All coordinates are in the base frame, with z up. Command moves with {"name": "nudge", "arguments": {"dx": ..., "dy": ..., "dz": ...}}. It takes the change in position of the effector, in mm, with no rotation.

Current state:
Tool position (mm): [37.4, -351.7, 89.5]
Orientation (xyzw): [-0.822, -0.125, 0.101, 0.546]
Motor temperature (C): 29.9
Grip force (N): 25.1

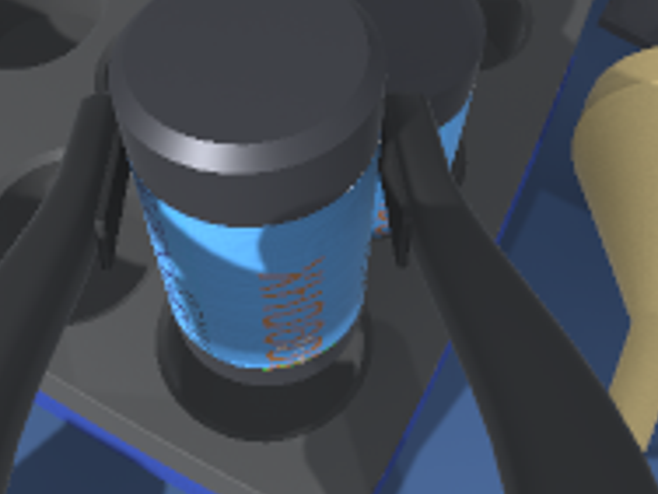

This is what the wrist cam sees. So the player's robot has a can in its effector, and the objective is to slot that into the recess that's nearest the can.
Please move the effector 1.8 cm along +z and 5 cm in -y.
{"name": "nudge", "arguments": {"dx": 0.0, "dy": -50.0, "dz": 18.0}}
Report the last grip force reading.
25.1 N
